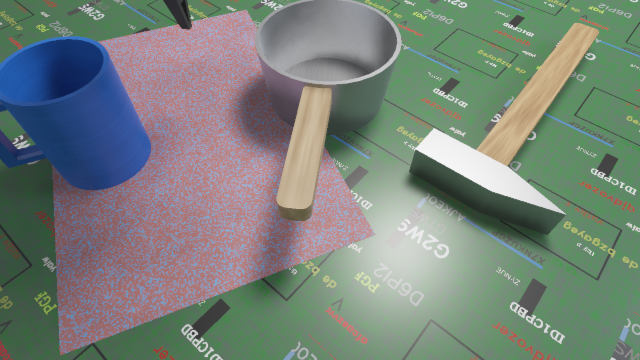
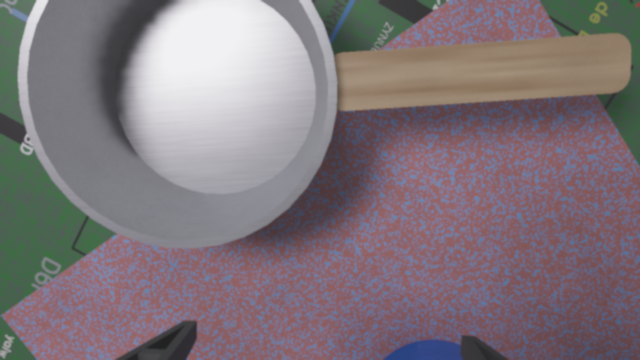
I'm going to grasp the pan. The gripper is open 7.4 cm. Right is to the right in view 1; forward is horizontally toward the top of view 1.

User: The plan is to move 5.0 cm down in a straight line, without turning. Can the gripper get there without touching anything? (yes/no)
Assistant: yes
